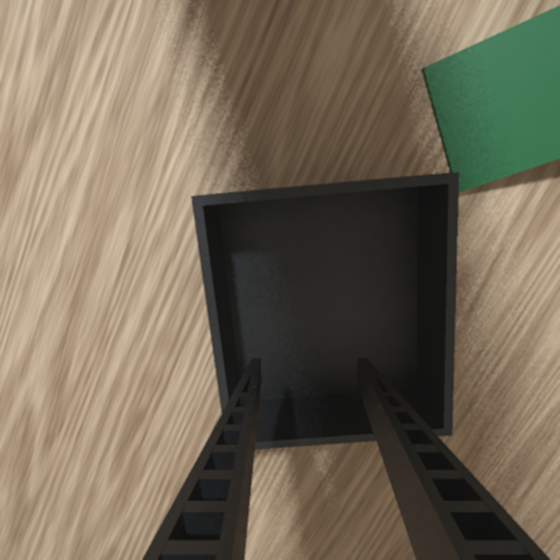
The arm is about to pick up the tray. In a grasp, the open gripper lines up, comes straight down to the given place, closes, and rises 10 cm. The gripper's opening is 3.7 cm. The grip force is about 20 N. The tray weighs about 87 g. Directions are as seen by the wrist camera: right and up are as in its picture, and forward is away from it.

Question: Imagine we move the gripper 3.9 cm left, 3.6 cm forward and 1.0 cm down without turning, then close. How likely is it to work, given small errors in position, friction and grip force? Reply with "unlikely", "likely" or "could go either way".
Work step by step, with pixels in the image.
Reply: Open fingertips: (184, 372) and (261, 372)
Their height above the table: 2.3 cm
Way in: clear.
The fingers overlap it by 1.5 cm from their tips.
Width at the pads: 0.4 cm
Once gripped, the pads press on it head-on.
Weight: about 87 g
Center of mass: (325, 307), 5.6 cm horizontally from the middle of where it's gripped
The pads can hold that.
Answer: likely

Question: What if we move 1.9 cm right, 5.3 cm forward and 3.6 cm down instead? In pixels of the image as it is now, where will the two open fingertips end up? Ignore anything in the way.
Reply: (302, 415) and (372, 415)
